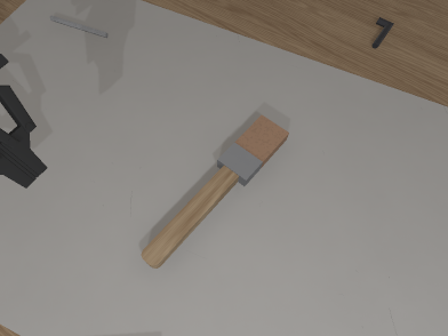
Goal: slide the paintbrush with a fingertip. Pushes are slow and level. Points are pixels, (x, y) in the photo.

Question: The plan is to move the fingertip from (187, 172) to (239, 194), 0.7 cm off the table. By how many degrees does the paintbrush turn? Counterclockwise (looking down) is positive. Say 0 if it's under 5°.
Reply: 18
